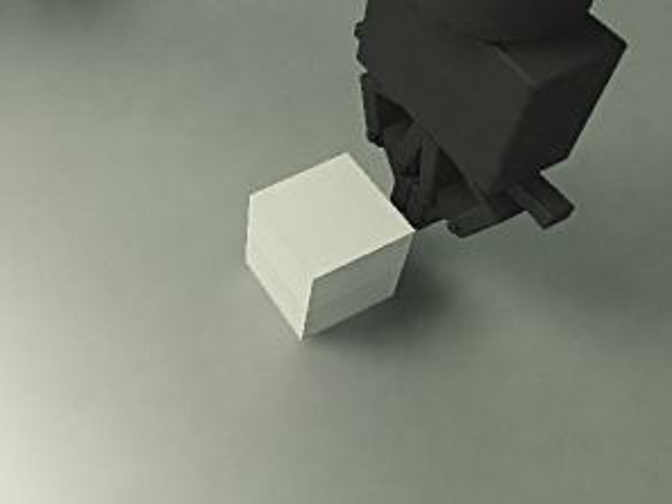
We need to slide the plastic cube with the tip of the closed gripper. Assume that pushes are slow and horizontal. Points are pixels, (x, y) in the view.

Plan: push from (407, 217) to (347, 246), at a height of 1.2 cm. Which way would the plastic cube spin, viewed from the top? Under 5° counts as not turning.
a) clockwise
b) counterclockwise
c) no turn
c

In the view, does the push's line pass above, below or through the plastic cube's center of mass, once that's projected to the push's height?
Through it

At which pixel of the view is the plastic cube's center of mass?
(323, 247)

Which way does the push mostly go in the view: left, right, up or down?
left
